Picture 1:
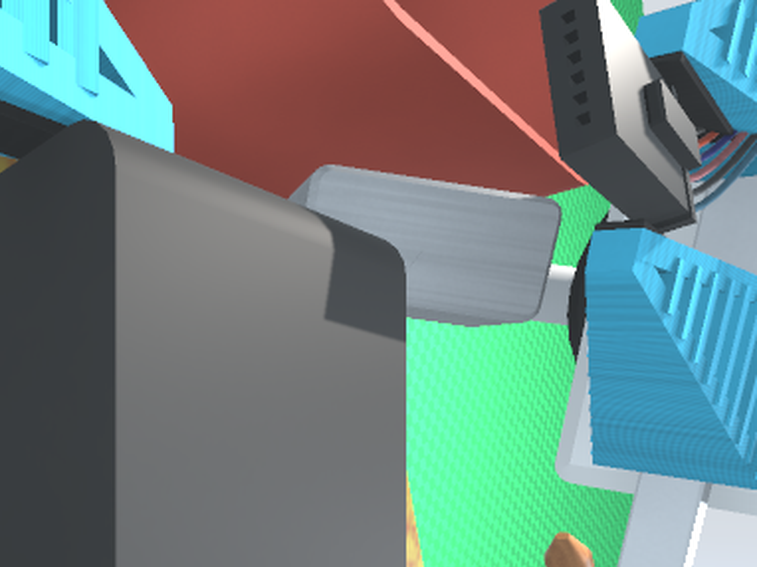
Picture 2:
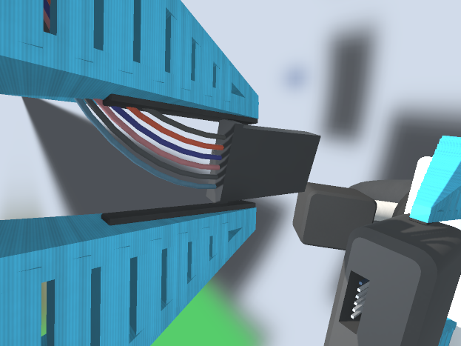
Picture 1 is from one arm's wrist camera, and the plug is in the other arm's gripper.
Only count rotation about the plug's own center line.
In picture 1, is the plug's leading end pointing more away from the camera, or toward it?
Toward
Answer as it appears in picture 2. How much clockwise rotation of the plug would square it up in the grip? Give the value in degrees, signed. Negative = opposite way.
-18
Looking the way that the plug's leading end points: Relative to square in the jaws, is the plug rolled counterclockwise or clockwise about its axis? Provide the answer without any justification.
Clockwise
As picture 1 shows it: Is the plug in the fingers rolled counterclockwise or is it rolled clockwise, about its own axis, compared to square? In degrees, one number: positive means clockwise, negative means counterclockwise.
-18
